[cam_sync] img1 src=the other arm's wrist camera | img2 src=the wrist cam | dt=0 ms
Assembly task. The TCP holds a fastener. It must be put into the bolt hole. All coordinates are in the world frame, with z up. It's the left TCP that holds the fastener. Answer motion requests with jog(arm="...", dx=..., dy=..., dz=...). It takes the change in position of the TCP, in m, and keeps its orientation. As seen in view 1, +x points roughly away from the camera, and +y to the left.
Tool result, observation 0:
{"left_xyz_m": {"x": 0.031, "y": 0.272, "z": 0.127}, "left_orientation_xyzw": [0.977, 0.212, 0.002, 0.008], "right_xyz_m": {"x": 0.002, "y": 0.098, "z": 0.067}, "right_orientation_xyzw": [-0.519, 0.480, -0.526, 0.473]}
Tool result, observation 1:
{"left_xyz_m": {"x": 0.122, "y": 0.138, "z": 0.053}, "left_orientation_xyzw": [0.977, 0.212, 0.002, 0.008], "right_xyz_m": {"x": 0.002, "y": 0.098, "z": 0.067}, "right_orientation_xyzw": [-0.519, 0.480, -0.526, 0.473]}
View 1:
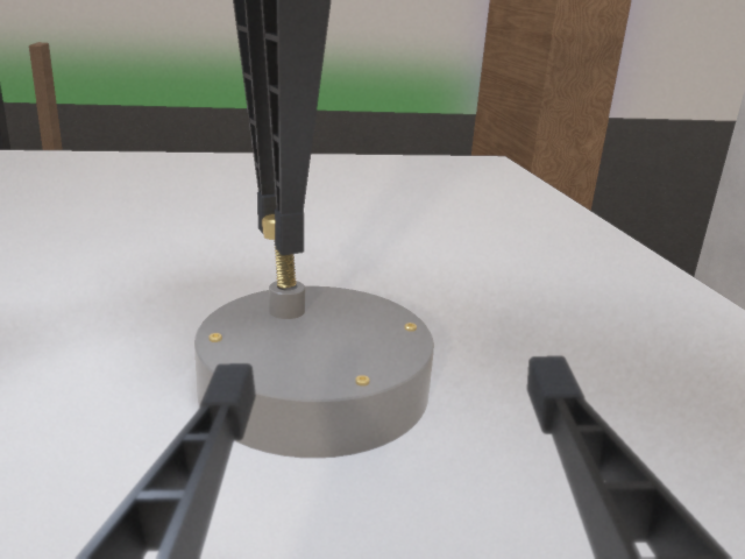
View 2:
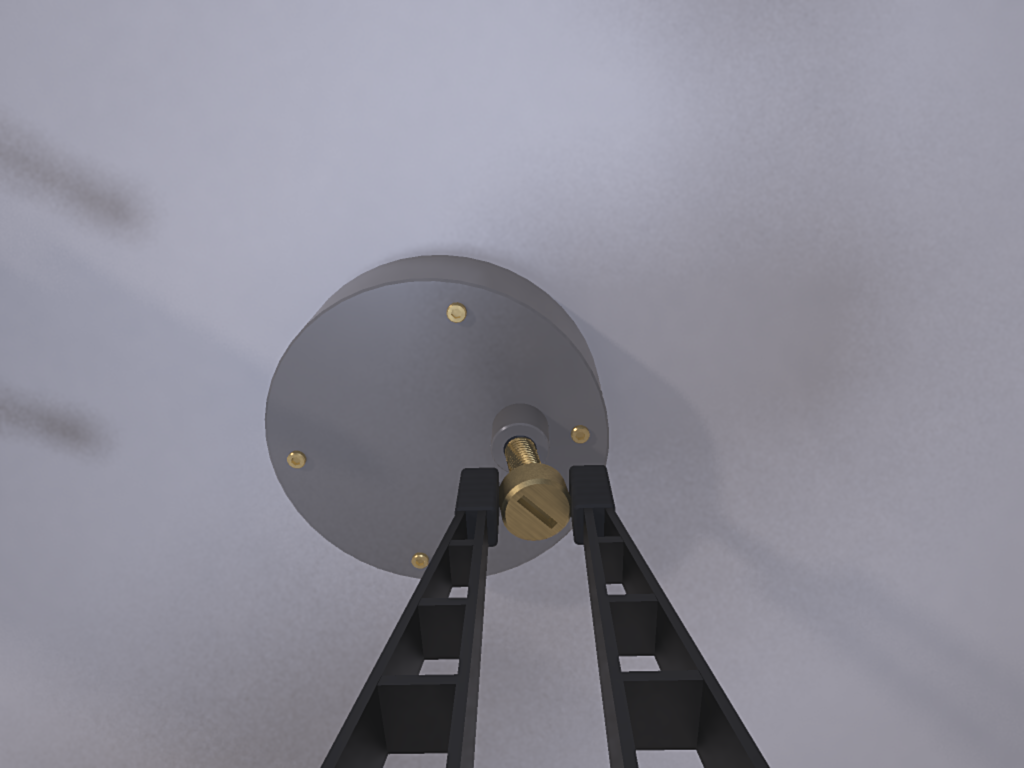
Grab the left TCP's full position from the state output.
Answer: {"x": 0.122, "y": 0.138, "z": 0.053}
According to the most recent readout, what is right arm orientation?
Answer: [-0.519, 0.480, -0.526, 0.473]
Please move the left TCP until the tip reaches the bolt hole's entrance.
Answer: jog(arm="left", dx=0.000, dy=0.000, dz=-0.001)
